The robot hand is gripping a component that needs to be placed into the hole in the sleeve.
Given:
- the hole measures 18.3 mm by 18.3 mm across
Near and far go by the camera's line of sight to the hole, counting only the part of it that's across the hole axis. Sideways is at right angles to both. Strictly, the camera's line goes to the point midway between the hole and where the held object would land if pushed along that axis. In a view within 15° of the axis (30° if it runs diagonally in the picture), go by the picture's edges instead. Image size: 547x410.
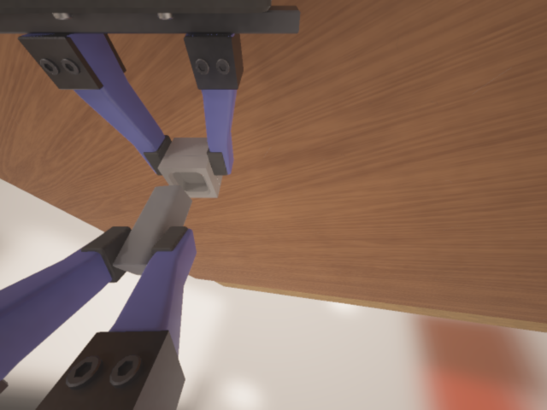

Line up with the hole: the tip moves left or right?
Right
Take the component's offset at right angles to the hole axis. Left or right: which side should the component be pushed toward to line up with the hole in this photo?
right
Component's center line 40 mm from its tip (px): (145, 259)
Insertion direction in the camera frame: [0.00, -0.81, 0.58]
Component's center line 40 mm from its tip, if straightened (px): (148, 259)
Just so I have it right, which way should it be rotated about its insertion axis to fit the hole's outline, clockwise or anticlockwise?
Clockwise
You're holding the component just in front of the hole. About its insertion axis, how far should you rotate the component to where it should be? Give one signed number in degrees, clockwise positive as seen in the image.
+8°
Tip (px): (174, 194)
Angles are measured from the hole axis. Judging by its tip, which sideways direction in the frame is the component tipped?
Right
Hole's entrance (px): (190, 184)
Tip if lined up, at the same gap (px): (186, 195)
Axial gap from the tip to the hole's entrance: 8.8 mm
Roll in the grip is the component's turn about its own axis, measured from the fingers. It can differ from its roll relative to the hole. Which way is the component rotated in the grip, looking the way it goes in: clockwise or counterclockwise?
counterclockwise
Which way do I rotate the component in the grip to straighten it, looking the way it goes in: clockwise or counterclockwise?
clockwise
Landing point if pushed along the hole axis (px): (178, 183)
